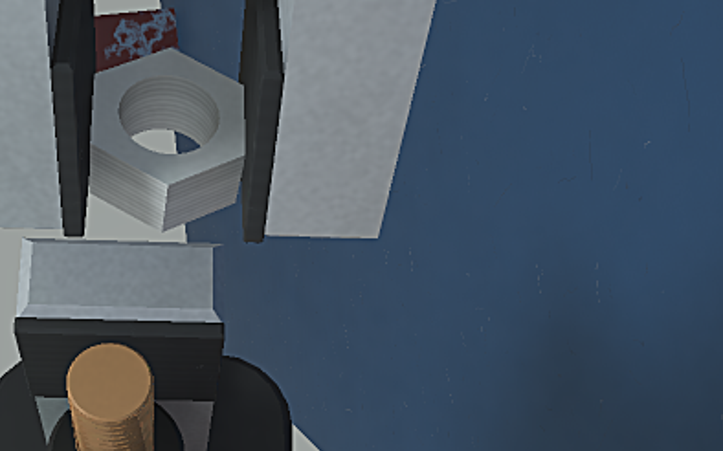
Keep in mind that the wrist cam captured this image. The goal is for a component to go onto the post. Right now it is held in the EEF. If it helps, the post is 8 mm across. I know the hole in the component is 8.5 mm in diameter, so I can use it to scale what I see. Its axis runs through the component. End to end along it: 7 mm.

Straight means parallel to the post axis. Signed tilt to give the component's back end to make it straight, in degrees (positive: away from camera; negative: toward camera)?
-4°
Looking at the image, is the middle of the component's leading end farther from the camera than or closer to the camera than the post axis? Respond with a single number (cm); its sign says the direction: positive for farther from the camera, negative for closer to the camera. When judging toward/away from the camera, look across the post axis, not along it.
+1.77
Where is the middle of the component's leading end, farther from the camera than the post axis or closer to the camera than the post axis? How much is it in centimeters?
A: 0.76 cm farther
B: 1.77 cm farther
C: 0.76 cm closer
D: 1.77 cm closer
B
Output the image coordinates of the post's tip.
(109, 380)
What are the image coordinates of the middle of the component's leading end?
(163, 166)
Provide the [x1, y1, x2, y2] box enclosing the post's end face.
[66, 342, 152, 420]
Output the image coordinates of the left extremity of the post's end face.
(66, 381)
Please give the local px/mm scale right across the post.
11.3
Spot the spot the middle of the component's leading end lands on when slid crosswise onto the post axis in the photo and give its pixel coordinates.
(106, 346)
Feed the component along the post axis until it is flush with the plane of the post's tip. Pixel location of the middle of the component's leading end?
(162, 209)
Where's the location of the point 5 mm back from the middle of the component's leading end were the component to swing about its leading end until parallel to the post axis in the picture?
(163, 131)
